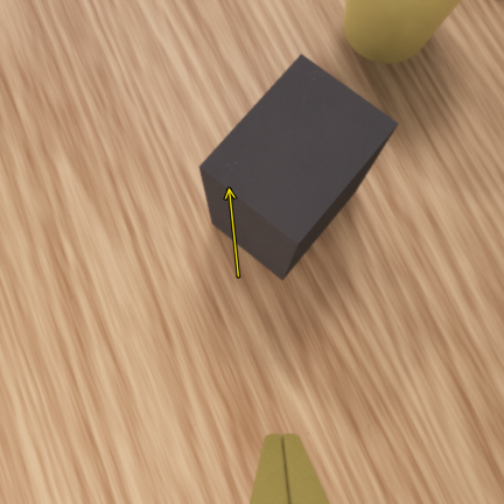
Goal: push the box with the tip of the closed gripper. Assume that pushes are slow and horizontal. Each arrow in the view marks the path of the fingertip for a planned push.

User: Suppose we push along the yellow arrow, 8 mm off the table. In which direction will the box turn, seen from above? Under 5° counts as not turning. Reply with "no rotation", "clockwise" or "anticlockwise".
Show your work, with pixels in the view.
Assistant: The push goes from [238, 276] to [229, 189].
In the view, it goes mostly up.
The center of mass is at [290, 181]. Projected to the push's height, it's at [285, 203].
The push's line passes left of the center of mass.
Pushing up, left of the center of mass, turns it clockwise.
Answer: clockwise
